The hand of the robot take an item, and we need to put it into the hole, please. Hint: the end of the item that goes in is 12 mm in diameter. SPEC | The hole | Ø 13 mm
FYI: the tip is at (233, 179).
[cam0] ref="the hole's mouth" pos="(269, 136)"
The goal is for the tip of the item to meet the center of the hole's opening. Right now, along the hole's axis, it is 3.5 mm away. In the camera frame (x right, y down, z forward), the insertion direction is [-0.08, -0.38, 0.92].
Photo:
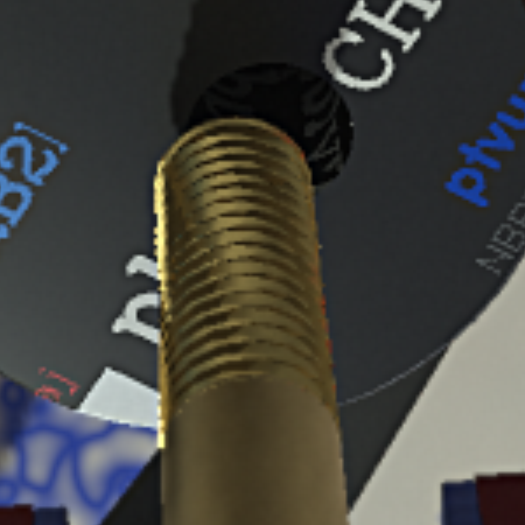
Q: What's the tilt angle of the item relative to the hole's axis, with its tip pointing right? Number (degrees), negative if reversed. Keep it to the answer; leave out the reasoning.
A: 0
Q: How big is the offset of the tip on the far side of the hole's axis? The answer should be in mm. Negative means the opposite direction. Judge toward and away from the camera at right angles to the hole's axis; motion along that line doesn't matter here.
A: 1.4
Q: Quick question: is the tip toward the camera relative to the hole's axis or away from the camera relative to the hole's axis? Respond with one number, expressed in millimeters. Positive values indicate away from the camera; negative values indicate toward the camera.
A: 1.4
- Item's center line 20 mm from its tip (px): (243, 335)
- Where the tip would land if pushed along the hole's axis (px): (232, 154)
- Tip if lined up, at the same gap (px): (271, 160)
